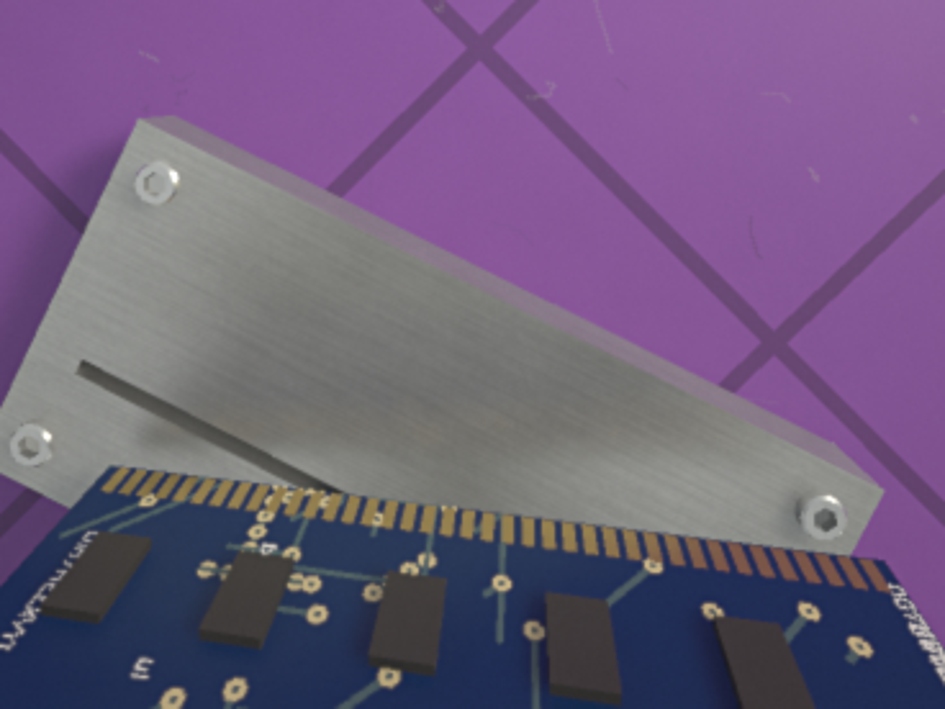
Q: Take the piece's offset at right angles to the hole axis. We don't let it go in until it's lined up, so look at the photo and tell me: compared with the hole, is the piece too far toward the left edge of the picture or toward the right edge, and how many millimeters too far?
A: Toward the right edge, 8.8 mm
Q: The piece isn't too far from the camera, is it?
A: No, it isn't.
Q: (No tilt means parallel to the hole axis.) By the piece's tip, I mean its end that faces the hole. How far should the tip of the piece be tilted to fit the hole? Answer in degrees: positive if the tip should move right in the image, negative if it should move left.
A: -5°
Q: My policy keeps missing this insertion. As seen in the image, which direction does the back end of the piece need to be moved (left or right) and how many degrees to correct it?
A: Right, 5 degrees
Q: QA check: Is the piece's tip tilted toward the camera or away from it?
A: The tip is tilted 7° toward the camera.
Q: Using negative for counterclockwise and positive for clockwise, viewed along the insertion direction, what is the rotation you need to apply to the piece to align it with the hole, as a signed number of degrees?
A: +24°
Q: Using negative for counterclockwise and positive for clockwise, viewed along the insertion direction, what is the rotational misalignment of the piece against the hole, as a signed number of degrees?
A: -24°
